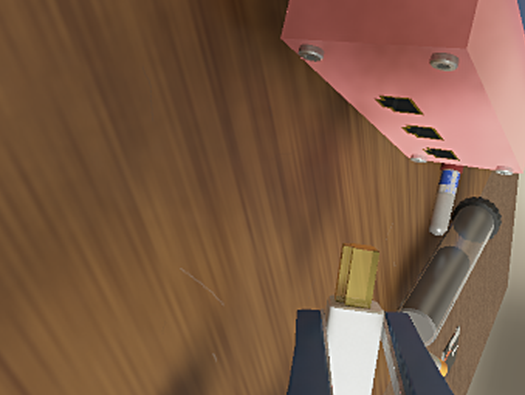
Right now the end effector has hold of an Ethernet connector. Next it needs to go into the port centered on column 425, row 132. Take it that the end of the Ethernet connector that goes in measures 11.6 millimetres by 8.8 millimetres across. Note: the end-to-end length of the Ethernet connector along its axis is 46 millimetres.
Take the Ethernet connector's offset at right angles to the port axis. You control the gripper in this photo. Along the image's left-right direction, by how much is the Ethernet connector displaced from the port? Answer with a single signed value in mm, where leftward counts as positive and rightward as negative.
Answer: +9.3 mm
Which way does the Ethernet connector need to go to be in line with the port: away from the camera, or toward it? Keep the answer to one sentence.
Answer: It needs to go away from the camera.
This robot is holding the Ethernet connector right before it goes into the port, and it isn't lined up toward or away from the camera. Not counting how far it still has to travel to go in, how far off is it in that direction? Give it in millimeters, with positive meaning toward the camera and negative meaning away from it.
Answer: +34.7 mm
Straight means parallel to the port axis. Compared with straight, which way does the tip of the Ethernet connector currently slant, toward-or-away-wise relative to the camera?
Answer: Toward the camera
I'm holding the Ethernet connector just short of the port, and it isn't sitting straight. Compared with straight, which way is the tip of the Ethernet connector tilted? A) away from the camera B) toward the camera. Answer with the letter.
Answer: B
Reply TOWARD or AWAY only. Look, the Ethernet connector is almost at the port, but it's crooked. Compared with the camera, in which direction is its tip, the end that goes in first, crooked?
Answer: TOWARD
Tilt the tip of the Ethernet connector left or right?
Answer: Right
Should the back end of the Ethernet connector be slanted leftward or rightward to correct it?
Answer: It should be slanted leftward.
